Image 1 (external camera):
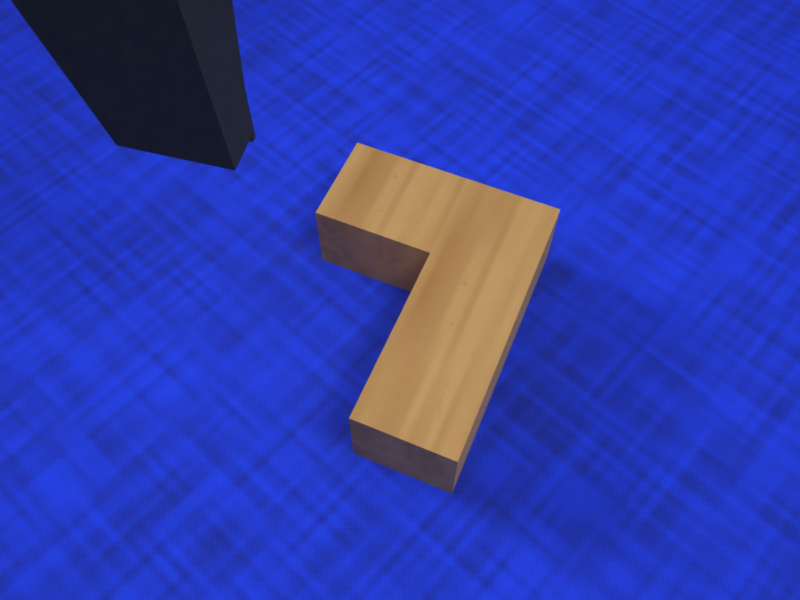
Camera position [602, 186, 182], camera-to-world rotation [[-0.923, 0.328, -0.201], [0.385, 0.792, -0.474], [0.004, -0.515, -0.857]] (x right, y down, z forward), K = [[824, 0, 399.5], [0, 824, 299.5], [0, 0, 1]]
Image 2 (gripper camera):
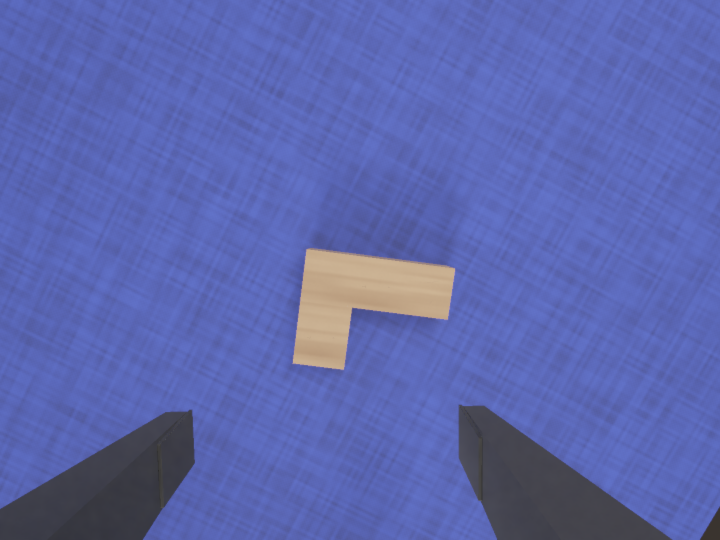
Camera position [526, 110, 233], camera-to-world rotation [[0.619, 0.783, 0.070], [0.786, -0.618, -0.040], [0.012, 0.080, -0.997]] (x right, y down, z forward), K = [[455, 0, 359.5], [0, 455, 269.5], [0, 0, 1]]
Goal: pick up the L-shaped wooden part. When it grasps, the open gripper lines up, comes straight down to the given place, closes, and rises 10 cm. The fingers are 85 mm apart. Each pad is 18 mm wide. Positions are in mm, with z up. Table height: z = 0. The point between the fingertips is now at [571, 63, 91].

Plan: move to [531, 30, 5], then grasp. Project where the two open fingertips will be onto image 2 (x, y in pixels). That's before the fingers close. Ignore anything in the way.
[151, 339] and [319, 336]

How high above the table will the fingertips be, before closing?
5 mm

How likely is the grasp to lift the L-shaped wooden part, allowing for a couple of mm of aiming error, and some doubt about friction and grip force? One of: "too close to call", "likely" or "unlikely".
unlikely
